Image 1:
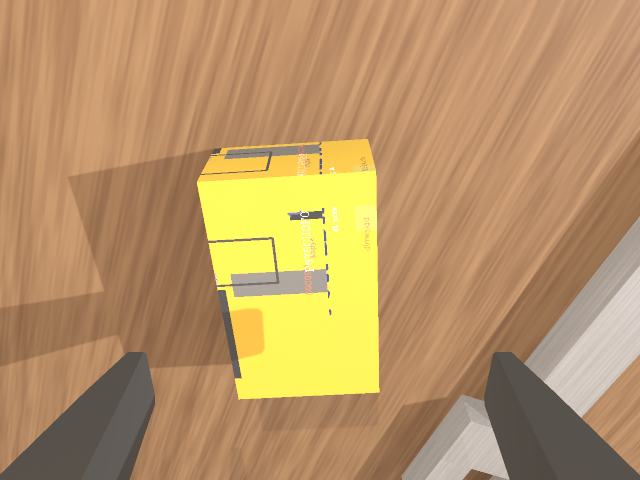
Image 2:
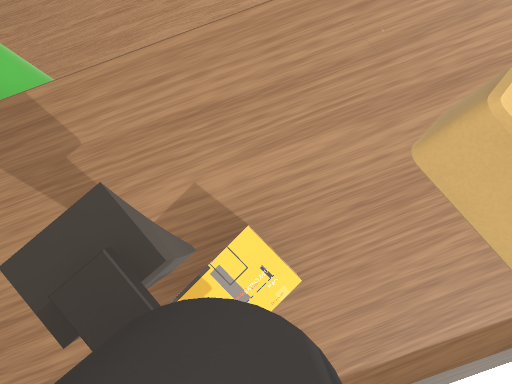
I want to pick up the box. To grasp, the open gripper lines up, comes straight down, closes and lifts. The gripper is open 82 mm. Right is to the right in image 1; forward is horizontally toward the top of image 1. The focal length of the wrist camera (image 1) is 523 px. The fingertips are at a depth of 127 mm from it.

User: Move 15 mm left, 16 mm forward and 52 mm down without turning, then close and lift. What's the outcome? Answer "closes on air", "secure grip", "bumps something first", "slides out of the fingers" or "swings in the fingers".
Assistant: secure grip
